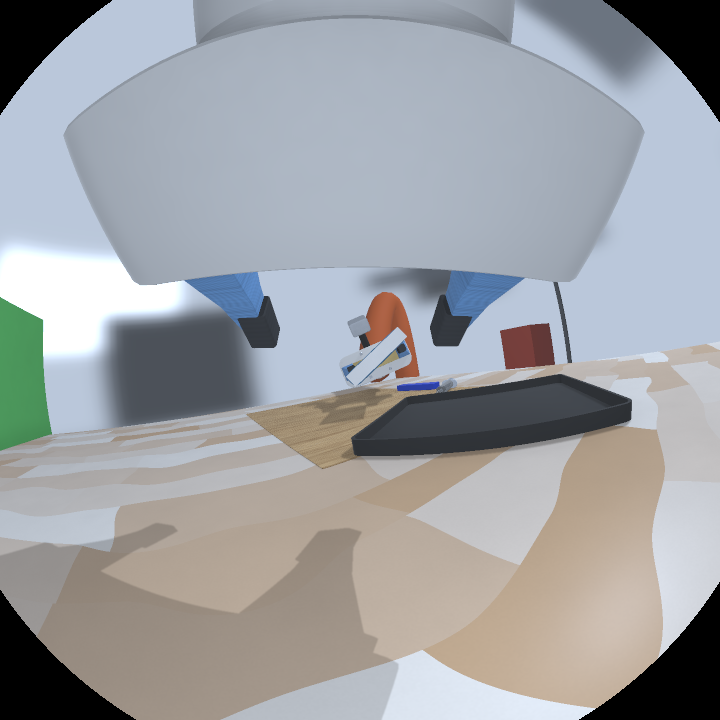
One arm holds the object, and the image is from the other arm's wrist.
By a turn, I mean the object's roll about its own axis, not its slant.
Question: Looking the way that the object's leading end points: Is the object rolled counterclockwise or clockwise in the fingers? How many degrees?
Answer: clockwise, 21°

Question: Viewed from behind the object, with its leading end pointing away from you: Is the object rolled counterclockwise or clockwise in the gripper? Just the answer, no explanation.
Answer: clockwise

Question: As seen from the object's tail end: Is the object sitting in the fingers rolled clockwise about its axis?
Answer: yes

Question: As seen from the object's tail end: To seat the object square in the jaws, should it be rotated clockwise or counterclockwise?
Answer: counterclockwise
